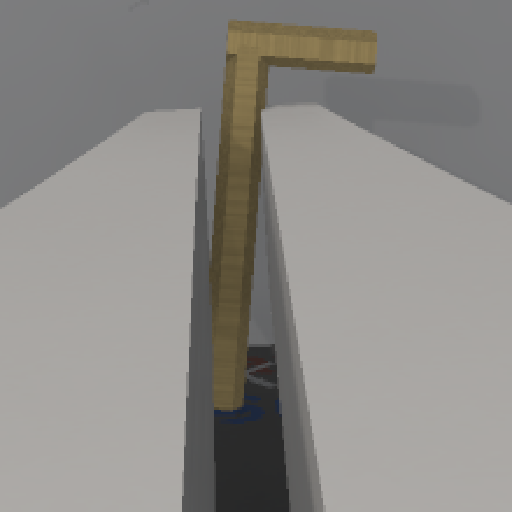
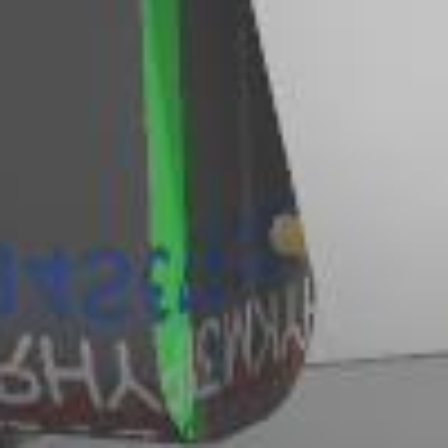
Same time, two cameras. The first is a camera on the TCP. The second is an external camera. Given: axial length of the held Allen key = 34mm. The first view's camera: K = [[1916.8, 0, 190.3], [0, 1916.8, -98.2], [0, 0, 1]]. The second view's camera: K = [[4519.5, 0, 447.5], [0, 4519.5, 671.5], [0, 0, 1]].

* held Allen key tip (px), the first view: (221, 406)
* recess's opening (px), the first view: (222, 411)
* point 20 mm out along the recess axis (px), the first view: (209, 190)
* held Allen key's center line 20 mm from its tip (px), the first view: (238, 181)
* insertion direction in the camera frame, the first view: [0.06, 0.99, 0.09]
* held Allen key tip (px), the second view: (278, 230)
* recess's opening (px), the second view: (273, 231)
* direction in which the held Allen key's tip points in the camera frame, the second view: [-0.86, -0.25, 0.44]
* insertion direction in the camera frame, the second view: [-0.93, -0.08, 0.37]
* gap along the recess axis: 0.5 mm
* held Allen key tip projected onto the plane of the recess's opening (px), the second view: (274, 230)
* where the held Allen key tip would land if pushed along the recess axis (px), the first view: (221, 411)

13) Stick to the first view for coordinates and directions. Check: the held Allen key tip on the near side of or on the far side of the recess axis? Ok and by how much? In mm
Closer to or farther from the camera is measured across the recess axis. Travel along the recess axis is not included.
0.0 mm

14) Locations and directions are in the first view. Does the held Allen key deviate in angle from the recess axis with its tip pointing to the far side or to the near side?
near side

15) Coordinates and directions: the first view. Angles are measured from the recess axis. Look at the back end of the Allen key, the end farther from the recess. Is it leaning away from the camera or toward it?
Away

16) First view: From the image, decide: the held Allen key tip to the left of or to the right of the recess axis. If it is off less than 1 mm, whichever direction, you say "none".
none

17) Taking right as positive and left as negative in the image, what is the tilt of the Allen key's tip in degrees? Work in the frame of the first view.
-8°

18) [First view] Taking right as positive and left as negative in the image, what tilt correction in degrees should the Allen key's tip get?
8°
